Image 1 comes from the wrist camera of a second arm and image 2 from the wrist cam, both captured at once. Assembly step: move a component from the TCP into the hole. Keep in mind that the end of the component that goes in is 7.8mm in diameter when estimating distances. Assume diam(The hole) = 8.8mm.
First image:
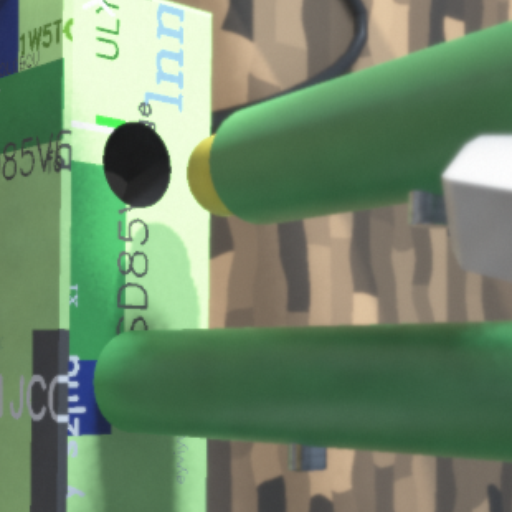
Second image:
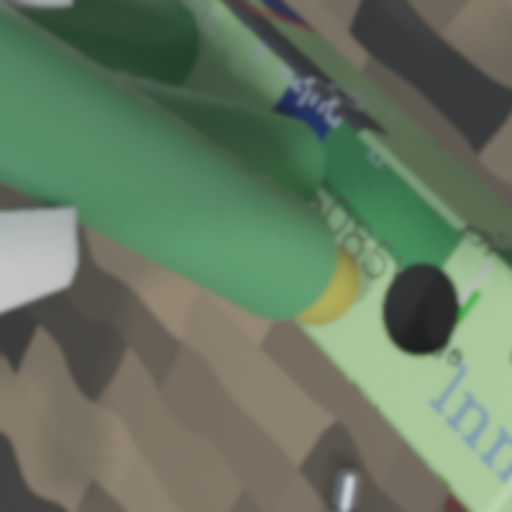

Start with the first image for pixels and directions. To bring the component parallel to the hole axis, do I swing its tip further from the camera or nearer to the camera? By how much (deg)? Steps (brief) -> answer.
If it were straight, the component would be seen about 42° from end-on
It's seen about 29° from end-on
Its rear end leans 42 - 29 = 13° nearer to the camera, so its tip points further from the camera
So: Nearer, 13°
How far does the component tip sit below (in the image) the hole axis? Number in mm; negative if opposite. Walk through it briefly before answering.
Tip at (220, 176), hole at (137, 164)
Gap along the axis ≈ 12.5 mm
Pushed straight in, it lands at (141, 189)
Its miss has a component of 24.7 px toward the bottom of the picture
Scale that way ≈ 9.71 px/mm
Offset = 24.7 / 9.71 = 2.5 mm
So: 2.5
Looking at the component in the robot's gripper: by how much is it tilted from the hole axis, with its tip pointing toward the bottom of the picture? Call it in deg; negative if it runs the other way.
2
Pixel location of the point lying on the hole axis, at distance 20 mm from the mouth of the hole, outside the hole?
(271, 139)
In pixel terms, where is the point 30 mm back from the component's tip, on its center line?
(413, 129)
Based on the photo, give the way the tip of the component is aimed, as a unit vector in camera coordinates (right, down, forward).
[-0.51, -0.01, 0.86]
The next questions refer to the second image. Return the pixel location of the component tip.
(324, 285)
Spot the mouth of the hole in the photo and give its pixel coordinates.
(420, 309)
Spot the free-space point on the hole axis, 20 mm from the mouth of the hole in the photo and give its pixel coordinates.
(293, 291)
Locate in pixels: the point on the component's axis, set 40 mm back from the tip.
(68, 134)
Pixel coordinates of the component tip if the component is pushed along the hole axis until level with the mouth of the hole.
(401, 296)
